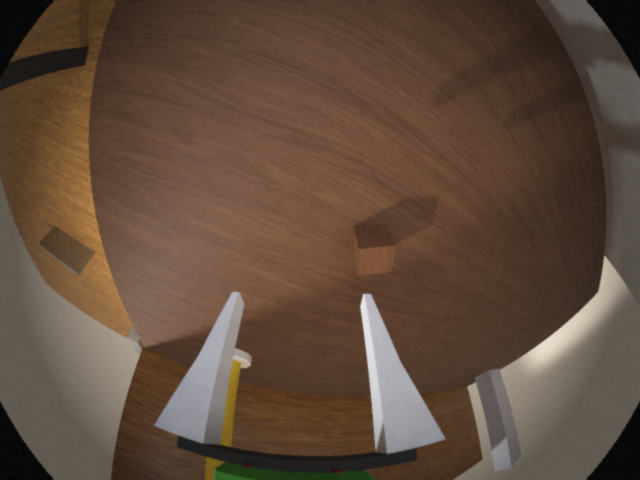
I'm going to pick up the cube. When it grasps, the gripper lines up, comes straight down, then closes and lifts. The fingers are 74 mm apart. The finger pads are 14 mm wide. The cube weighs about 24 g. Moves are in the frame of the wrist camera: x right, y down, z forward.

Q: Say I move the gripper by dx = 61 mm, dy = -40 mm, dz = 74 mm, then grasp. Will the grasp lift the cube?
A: Yes.

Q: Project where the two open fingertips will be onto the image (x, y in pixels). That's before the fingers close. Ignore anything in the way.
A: (333, 234) and (409, 235)

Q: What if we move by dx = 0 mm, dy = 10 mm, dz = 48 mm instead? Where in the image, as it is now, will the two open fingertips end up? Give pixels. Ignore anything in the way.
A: (261, 295) and (351, 296)

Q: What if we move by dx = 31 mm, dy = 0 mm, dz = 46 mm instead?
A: (298, 284) and (388, 283)

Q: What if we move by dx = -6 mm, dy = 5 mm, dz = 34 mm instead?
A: (249, 293) and (345, 294)

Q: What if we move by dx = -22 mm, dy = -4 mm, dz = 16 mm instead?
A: (220, 285) and (325, 288)

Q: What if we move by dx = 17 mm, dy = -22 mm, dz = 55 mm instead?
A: (282, 256) and (369, 256)

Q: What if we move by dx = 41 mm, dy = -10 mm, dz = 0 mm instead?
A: (306, 284) and (423, 281)

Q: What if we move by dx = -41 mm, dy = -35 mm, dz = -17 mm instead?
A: (169, 240) and (289, 240)

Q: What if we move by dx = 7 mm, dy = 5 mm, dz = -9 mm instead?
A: (248, 309) and (376, 310)
